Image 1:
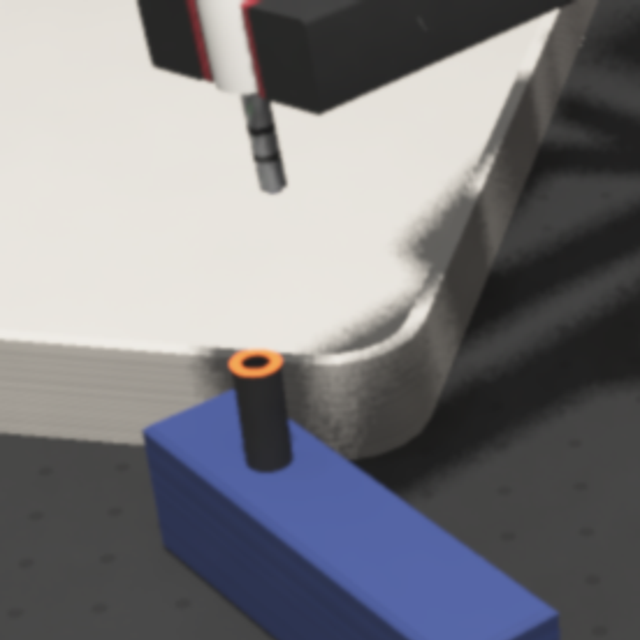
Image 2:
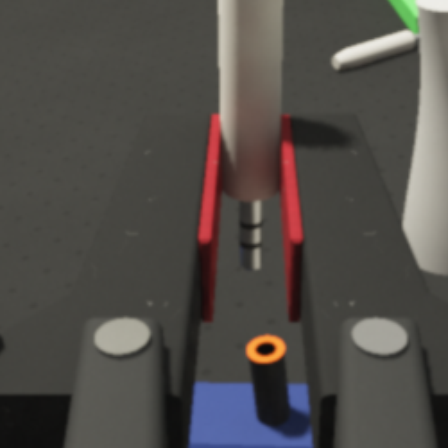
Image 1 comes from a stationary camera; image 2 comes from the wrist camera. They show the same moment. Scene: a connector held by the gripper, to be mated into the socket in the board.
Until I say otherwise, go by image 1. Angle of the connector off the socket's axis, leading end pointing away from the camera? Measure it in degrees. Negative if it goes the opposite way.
-4

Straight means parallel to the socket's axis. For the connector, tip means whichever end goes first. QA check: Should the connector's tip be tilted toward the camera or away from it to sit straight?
The tip should be tilted 4° away from the camera.

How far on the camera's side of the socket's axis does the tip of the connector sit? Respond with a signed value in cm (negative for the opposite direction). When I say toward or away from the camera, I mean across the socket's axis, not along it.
-0.3

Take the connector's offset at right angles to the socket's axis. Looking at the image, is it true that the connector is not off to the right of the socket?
No

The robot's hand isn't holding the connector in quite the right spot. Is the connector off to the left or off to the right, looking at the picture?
It's off to the right.

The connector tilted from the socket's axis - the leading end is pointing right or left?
Right

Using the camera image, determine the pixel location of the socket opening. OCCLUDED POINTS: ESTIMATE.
(255, 362)

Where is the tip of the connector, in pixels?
(274, 190)

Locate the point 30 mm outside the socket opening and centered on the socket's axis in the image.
(225, 144)

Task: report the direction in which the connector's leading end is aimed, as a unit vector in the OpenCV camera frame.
[0.08, 0.78, 0.61]

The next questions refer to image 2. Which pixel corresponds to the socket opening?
(265, 349)

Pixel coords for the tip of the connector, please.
(250, 266)

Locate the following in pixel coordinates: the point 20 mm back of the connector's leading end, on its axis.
(250, 151)

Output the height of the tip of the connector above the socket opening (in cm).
2.2

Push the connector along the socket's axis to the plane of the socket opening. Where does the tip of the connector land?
(263, 374)

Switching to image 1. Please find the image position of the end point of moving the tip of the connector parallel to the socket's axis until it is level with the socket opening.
(293, 344)

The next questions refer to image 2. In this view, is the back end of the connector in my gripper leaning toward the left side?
No
